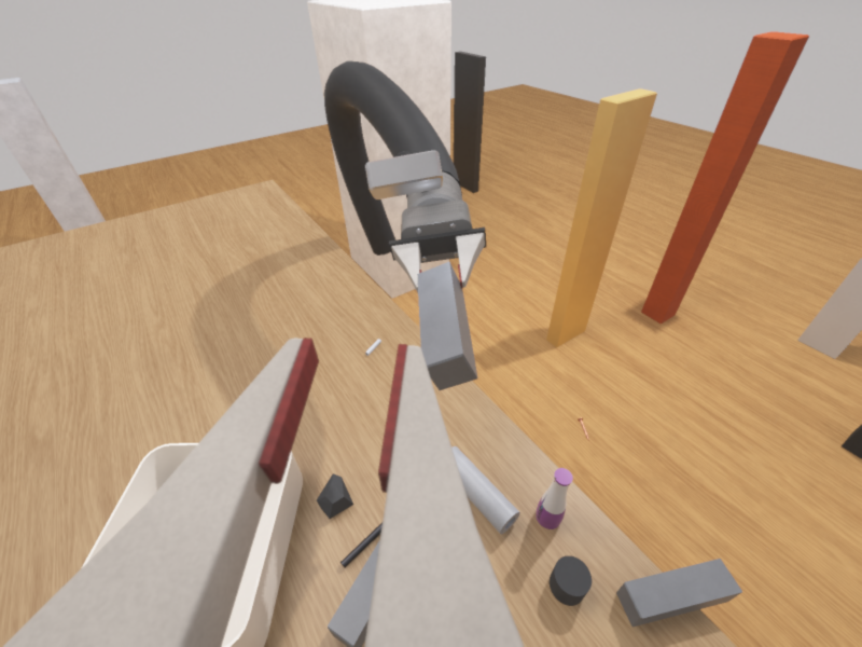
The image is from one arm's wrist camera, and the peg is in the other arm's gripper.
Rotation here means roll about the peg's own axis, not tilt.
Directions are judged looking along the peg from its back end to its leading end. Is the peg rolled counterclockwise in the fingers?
No

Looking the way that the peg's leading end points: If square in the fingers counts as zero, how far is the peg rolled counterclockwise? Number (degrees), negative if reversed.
-15
